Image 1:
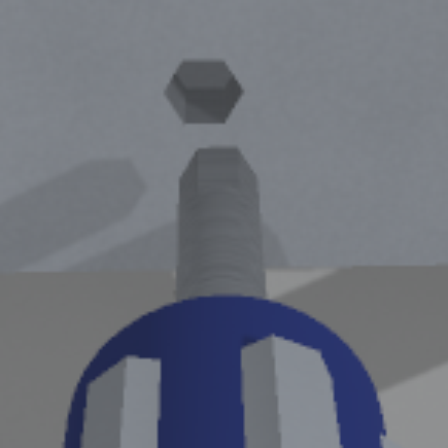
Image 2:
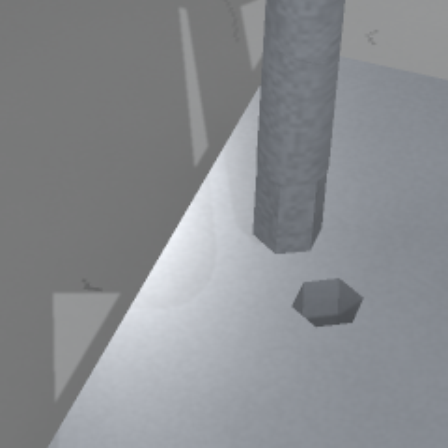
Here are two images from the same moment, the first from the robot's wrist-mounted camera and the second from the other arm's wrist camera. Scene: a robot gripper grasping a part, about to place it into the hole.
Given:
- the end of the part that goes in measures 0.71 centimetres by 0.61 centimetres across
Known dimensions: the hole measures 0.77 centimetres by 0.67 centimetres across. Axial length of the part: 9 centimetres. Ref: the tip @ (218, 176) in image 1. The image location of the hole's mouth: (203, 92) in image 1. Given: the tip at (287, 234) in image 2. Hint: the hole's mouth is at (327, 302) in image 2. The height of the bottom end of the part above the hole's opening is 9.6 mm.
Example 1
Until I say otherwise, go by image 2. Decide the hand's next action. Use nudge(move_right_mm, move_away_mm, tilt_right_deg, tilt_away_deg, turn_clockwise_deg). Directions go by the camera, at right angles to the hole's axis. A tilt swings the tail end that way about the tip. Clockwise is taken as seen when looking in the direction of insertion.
nudge(4.4, 0.0, -2, 2, 0)
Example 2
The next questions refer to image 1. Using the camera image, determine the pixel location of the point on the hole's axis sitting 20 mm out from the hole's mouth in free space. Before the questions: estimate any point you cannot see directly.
(200, 188)
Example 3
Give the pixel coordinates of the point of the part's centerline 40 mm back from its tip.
(224, 411)
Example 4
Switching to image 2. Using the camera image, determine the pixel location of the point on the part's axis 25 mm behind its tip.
(302, 41)
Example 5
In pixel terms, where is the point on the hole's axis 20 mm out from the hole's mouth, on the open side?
(333, 157)
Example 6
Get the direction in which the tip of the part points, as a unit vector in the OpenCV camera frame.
[-0.02, 0.72, 0.69]
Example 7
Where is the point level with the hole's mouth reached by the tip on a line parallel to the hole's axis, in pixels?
(285, 301)
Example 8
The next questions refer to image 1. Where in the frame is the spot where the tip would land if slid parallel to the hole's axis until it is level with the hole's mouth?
(218, 131)
